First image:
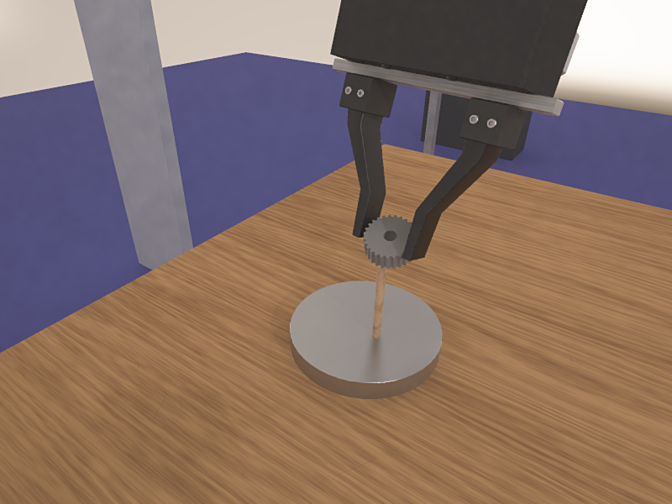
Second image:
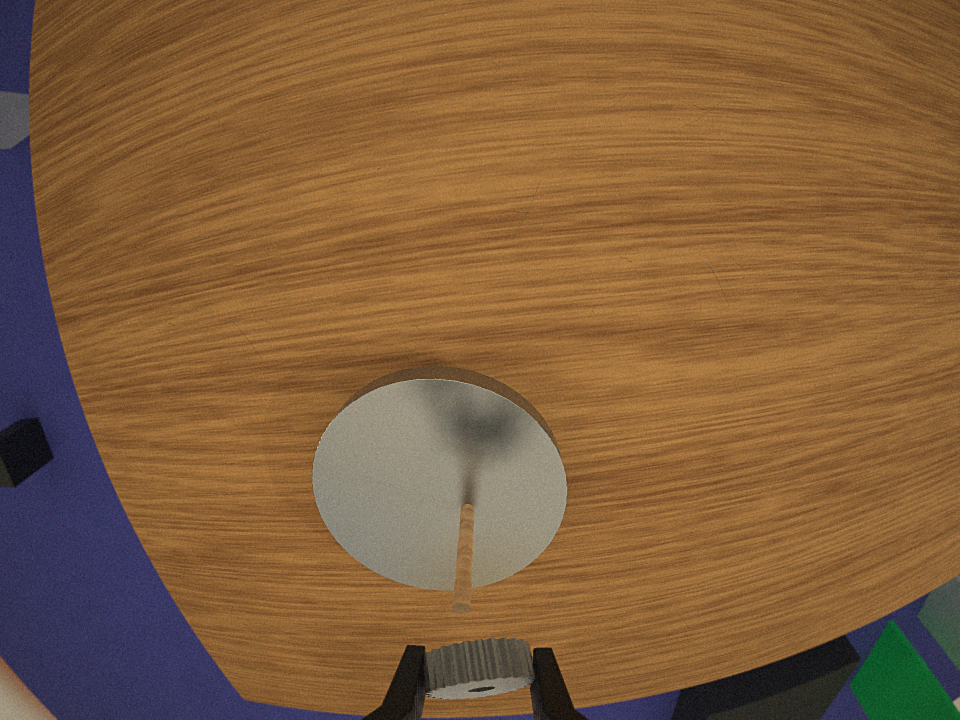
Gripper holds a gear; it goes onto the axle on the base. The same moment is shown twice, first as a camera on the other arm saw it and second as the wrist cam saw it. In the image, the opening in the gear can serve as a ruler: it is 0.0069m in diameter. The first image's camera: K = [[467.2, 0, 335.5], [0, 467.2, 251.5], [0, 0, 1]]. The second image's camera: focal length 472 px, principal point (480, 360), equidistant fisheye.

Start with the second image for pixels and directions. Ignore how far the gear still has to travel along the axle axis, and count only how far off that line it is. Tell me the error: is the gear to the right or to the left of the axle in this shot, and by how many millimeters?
To the right, 4 millimeters
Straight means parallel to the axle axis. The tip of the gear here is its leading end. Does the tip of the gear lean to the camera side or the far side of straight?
It leans to the camera side, by 22°.
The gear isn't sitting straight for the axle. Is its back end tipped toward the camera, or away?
Away
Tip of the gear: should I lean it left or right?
Right.
